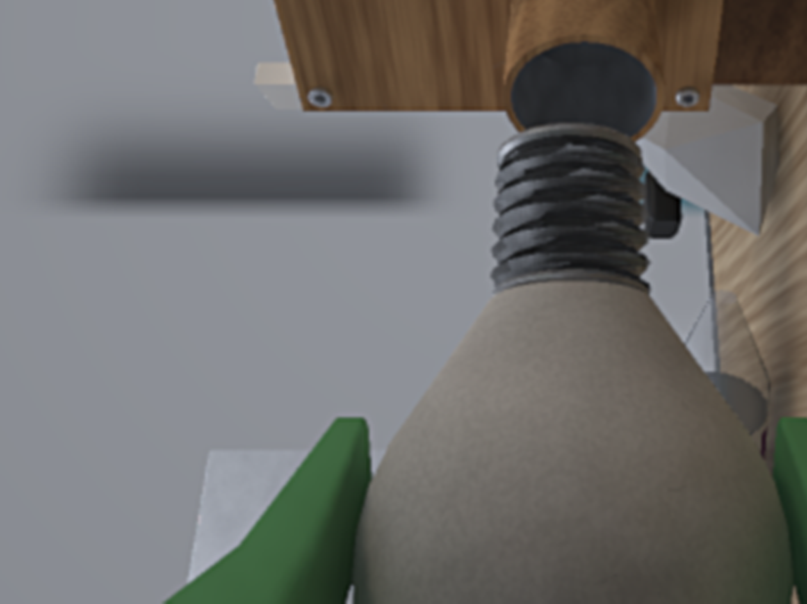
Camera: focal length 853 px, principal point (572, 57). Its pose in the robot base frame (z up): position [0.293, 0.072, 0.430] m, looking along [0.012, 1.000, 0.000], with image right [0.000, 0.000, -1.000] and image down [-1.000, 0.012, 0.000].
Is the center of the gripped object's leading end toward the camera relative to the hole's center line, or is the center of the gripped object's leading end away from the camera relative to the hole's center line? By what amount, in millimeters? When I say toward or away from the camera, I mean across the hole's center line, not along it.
away, 1 mm
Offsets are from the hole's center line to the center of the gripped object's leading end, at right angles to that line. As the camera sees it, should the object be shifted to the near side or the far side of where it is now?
the near side
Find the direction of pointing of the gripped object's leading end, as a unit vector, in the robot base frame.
[0.86, 0.51, 0.01]
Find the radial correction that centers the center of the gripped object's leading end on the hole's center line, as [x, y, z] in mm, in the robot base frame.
[0.9, -0.7, -2.5]
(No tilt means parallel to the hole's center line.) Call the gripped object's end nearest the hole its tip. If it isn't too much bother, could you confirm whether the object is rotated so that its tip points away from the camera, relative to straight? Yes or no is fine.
No
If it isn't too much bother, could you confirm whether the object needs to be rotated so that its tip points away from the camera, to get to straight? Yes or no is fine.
Yes
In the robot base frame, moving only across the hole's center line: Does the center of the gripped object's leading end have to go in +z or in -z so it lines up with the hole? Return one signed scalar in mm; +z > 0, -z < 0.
-3
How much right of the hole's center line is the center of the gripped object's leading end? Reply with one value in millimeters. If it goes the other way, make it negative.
-3
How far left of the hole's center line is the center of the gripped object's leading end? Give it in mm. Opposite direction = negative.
+3
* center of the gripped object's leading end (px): (569, 153)
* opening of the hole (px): (583, 99)
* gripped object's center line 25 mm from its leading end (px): (570, 298)
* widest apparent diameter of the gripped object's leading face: 136 px
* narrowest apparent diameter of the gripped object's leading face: 57 px
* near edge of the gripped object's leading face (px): (569, 123)
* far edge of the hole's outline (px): (583, 151)
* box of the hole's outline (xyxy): [511, 42, 656, 150]
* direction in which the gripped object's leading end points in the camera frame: [-0.01, -0.86, 0.52]
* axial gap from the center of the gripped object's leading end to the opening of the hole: 13 mm
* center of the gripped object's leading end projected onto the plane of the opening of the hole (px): (570, 104)
